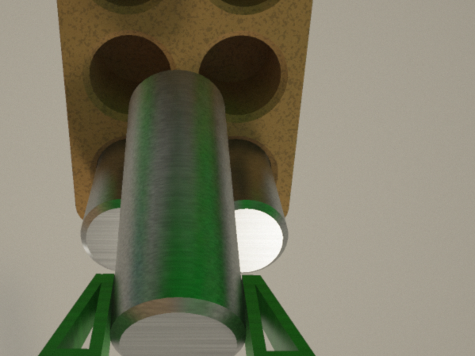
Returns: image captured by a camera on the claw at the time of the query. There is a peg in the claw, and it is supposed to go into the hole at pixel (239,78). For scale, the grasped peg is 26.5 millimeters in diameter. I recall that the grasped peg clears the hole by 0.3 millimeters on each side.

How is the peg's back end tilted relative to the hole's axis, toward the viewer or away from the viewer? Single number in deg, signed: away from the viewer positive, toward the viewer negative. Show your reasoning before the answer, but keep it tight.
If it were straight, the peg would be seen about 22° from end-on
It's seen about 36° from end-on
Its back end leans 36 - 22 = 14° away from the viewer, so its leading end points toward the viewer
Answer: 14
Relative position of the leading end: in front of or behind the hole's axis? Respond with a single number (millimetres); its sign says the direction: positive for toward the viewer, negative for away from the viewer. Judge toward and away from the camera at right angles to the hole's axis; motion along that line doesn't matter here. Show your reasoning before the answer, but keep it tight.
Leading end at (176, 106), hole at (239, 78)
Gap along the axis ≈ 31.8 mm
Pushed straight in, it lands at (177, 70)
Its miss has a component of 16.9 px toward the viewer
Scale that way ≈ 2.98 px/mm
Offset = 16.9 / 2.98 = 5.7 mm
Answer: 5.7
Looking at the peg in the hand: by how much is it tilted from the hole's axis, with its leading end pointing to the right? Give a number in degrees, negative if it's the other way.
1
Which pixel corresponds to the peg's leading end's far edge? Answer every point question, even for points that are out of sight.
(182, 137)
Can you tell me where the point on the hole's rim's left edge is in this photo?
(198, 84)
